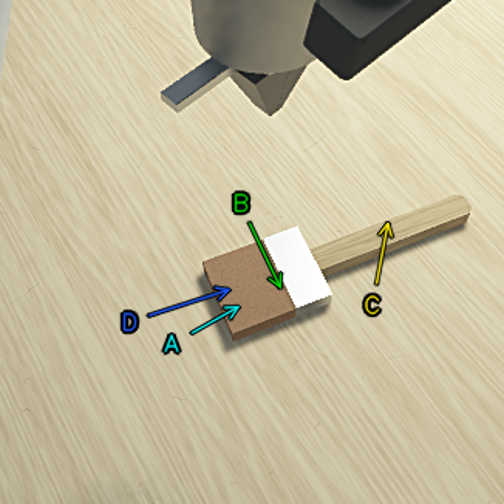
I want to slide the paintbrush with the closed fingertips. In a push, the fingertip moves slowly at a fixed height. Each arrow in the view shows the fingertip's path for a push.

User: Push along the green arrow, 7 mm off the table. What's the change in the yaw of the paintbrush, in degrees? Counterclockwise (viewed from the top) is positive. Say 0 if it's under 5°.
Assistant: 20

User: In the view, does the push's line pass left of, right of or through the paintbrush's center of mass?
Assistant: Left of it

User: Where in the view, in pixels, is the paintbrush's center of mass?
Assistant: [315, 263]

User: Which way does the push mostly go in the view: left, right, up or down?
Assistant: down

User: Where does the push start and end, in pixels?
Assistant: From [249, 222] to [280, 287]
